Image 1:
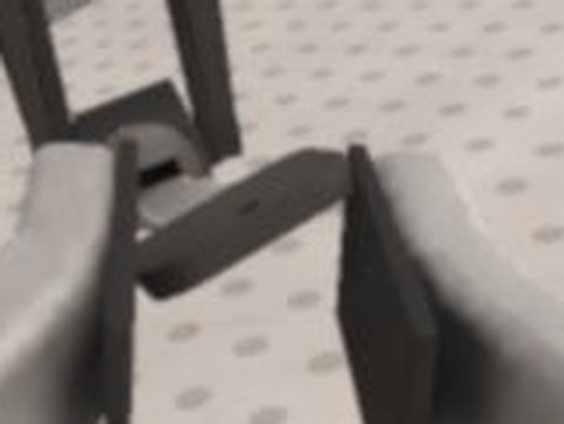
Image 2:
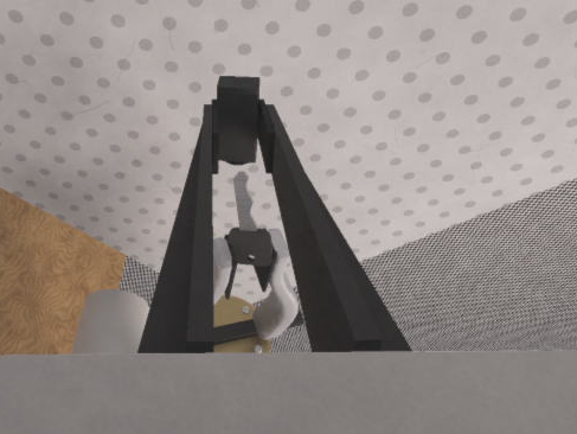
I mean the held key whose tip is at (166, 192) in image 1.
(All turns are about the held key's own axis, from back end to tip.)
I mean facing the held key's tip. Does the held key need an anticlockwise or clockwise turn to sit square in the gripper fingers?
anticlockwise

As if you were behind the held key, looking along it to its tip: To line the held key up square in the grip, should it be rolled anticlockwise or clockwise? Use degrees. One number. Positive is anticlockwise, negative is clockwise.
-31

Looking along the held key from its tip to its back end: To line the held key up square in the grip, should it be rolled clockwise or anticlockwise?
anticlockwise
